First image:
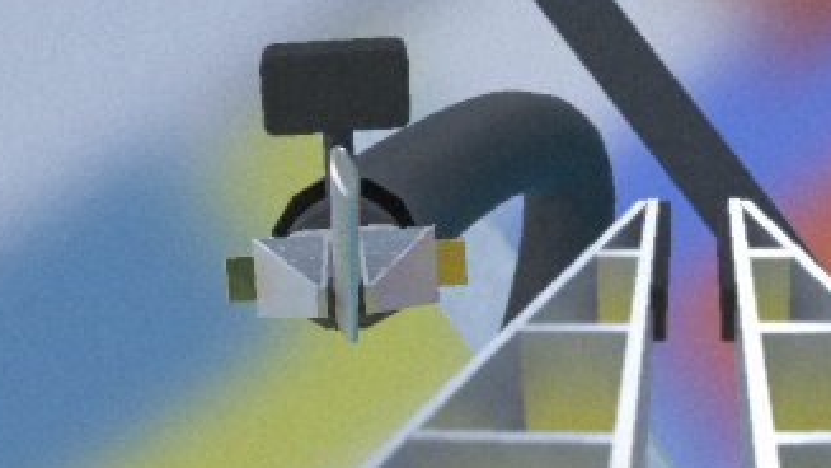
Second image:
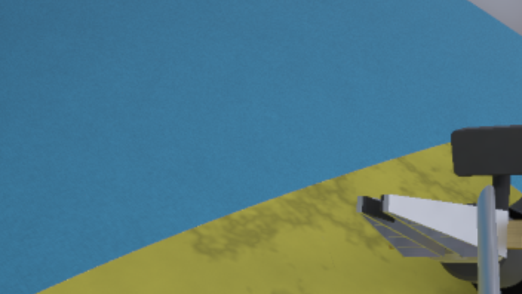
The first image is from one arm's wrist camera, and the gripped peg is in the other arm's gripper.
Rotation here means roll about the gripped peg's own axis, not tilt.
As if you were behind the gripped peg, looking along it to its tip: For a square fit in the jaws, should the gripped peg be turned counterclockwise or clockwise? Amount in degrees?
Counterclockwise, 14°
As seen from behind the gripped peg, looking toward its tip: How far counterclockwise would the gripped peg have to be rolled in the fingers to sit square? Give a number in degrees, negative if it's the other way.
14
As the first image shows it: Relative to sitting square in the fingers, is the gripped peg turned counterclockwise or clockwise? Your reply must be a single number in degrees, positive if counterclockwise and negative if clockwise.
14
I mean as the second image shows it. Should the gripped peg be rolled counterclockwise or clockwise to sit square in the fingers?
Counterclockwise
